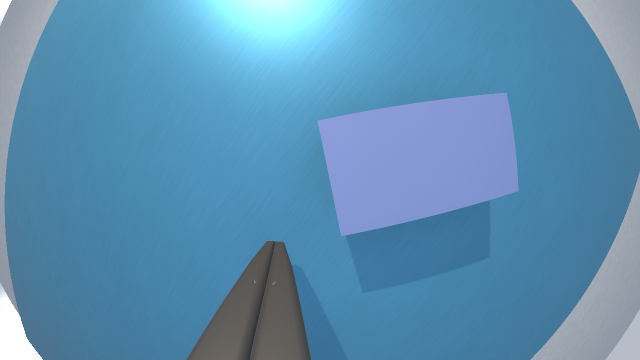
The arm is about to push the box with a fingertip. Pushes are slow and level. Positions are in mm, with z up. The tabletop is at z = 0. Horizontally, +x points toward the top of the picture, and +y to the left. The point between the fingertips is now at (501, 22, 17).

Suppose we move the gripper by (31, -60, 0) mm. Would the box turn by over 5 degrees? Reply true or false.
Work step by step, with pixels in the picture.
The push goes from (276, 248) to (387, 194).
In the picture, it goes mostly right.
The center of mass is at (417, 156). Projected to the push's height, it's at (413, 155).
The push's line passes below the center of mass.
Pushing right, below the center of mass, turns it counterclockwise.
Answer: true
